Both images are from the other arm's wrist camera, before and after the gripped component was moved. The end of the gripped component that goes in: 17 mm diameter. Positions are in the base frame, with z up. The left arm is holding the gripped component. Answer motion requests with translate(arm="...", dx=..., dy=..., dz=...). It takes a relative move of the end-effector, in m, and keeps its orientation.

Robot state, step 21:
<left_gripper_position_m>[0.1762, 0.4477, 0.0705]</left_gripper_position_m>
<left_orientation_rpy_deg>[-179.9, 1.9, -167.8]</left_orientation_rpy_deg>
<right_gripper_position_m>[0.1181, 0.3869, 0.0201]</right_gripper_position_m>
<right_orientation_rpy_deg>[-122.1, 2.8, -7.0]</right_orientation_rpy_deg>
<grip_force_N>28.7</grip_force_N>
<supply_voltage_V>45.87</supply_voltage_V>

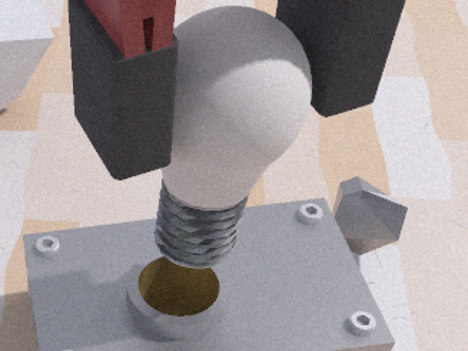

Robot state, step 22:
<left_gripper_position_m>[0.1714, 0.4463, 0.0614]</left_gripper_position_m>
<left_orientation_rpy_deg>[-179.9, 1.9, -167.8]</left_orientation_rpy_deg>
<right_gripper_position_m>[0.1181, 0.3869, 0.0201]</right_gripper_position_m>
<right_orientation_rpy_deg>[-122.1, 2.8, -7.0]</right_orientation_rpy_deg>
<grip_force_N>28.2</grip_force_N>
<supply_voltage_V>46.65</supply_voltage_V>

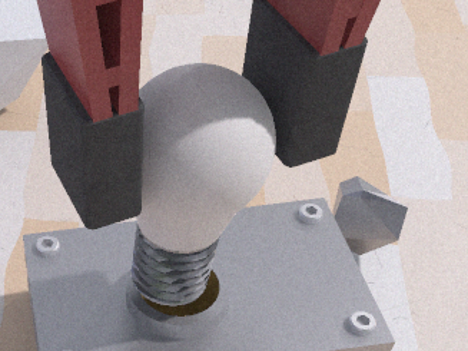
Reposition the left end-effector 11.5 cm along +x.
translate(arm="left", dx=0.1150, dy=0.0000, dz=0.0000)
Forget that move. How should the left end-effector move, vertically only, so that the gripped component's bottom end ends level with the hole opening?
translate(arm="left", dx=0.0000, dy=0.0000, dz=-0.0038)
